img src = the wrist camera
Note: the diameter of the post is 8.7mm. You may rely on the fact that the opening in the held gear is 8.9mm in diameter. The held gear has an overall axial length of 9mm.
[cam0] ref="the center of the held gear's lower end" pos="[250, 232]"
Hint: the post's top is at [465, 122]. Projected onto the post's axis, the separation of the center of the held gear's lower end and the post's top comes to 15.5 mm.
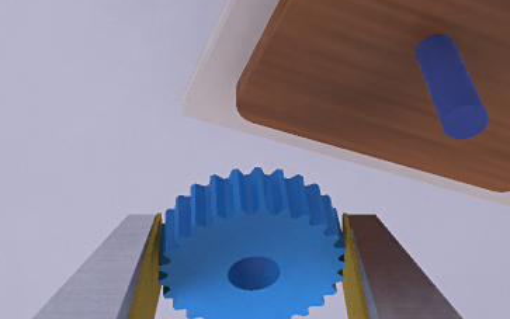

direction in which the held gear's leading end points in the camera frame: [-0.09, -0.56, 0.83]
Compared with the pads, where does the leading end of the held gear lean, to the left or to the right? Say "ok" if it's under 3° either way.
left
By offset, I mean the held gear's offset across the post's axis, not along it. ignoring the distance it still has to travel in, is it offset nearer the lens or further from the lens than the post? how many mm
further from the lens, 0.8 mm
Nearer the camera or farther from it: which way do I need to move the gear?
Nearer the camera.
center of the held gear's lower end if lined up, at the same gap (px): [491, 184]
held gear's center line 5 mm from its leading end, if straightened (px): [250, 256]
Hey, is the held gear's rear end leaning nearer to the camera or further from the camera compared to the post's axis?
nearer
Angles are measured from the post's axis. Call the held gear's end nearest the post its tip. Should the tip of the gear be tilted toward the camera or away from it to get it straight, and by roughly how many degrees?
Toward the camera, 2°
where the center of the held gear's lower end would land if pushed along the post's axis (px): [247, 168]
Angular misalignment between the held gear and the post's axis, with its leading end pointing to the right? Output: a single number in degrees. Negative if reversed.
-3
